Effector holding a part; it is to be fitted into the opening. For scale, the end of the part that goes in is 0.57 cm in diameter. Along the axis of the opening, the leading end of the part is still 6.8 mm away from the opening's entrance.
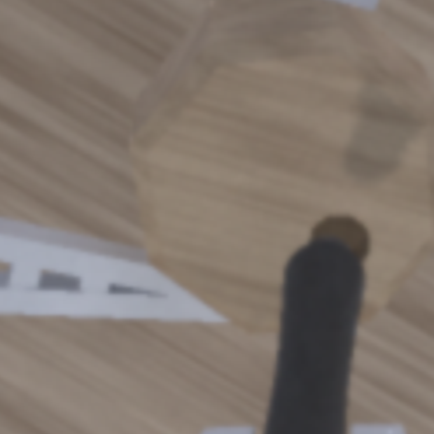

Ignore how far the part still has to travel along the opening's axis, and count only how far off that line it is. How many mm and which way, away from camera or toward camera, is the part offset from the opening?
1.0 mm toward the camera.
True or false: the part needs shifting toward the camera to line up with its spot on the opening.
False
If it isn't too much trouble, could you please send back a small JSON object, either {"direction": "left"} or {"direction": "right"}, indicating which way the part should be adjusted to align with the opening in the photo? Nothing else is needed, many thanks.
{"direction": "right"}
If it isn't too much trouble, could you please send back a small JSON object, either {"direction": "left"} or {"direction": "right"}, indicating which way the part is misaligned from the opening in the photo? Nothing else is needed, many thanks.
{"direction": "left"}
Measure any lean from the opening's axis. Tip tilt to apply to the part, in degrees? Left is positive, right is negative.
+5°
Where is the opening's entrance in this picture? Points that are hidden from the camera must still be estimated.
[339, 244]
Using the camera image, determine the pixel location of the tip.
[326, 261]
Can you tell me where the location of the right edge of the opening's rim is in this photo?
[369, 239]
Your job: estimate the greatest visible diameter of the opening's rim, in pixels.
62 px
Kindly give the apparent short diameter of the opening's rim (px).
57 px
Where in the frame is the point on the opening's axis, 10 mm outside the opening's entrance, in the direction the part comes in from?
[344, 280]
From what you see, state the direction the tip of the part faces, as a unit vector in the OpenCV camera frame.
[0.01, -0.47, 0.88]
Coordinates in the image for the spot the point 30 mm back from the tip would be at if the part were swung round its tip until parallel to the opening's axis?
[343, 392]
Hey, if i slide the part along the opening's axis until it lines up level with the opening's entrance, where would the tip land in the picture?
[323, 237]
